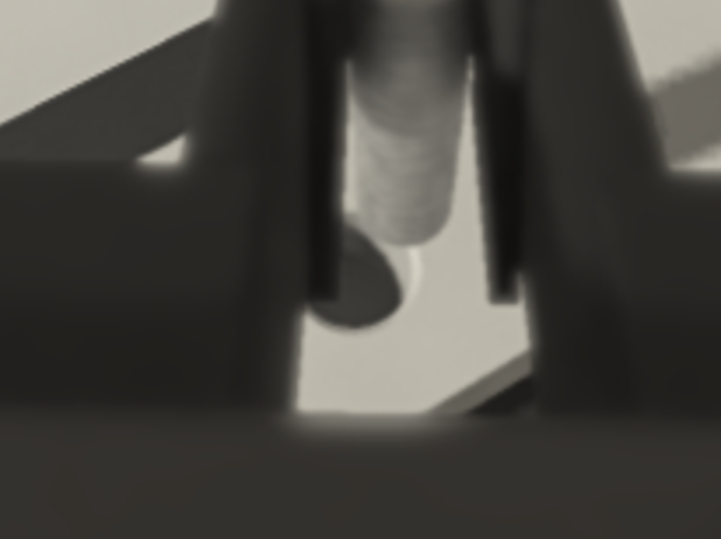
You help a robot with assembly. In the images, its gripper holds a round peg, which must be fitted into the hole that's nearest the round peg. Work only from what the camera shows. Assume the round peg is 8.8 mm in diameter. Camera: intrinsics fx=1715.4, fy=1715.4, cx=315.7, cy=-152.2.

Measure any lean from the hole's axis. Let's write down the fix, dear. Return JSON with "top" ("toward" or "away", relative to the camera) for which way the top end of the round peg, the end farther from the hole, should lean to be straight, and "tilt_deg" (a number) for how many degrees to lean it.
{"top": "away", "tilt_deg": 4.0}

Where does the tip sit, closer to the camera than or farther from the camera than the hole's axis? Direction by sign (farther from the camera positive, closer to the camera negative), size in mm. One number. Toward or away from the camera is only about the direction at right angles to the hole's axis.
3.6

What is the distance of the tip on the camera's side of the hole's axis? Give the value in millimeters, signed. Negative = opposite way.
-3.6

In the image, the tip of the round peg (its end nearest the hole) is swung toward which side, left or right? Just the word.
right

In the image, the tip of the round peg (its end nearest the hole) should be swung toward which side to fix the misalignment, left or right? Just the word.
left

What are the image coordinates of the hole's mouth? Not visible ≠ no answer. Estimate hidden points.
[353, 266]

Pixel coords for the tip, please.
[404, 199]

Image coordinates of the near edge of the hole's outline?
[336, 323]

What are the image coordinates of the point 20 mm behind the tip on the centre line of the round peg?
[406, 131]

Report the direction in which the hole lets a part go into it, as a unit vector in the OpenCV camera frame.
[-0.06, 0.49, 0.87]

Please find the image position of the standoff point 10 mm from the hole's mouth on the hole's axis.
[362, 235]

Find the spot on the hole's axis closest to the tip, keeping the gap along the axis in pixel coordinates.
[364, 227]

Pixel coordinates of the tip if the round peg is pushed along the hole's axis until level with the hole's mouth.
[390, 240]

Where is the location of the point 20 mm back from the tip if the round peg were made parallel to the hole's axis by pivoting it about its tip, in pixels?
[430, 121]
